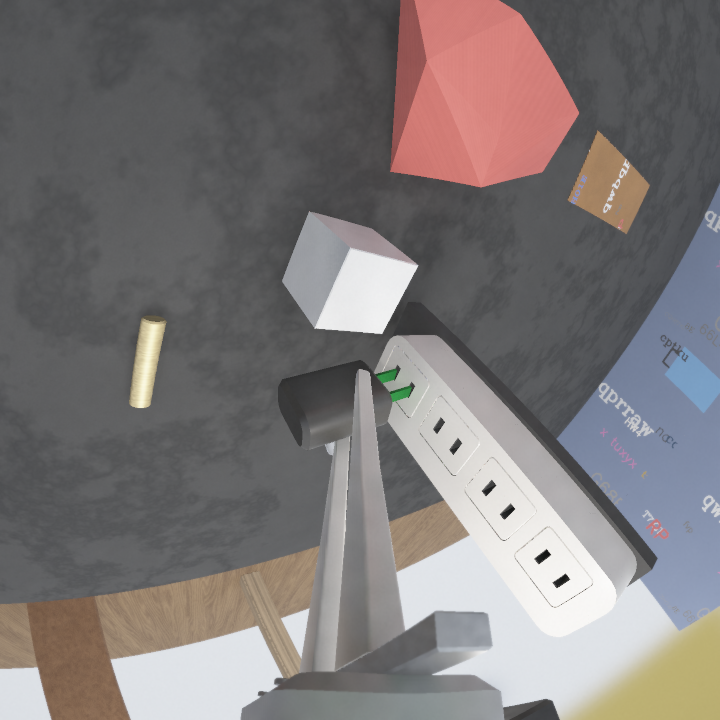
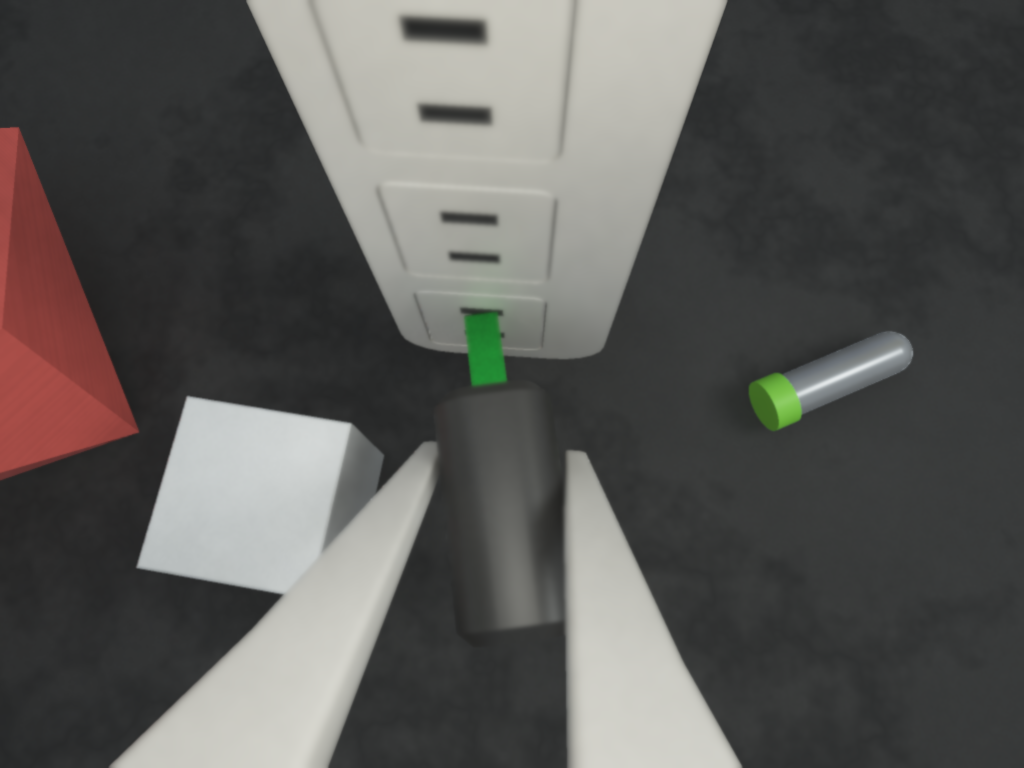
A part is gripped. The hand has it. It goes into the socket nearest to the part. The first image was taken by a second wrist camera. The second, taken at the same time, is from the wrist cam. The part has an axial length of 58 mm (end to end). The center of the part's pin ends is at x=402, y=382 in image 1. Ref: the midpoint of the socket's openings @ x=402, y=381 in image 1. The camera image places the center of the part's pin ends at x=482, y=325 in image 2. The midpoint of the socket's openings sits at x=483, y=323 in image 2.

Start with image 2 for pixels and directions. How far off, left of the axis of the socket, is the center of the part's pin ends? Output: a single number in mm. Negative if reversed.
0.0
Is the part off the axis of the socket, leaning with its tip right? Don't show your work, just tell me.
no
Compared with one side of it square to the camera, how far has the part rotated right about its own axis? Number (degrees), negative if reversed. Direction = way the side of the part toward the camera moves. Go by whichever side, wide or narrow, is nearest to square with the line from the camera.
-1
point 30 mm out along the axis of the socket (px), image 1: x=351, y=387
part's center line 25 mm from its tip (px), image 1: x=357, y=395
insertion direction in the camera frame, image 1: [0.82, -0.06, 0.57]
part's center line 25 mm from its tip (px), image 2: x=498, y=450
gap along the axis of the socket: 0.7 mm
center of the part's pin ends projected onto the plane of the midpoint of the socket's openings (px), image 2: x=483, y=322
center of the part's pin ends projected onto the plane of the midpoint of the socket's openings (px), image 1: x=403, y=382
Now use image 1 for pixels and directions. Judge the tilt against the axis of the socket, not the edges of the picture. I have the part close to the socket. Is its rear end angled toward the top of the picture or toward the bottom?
Bottom
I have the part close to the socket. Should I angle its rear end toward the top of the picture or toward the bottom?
Top
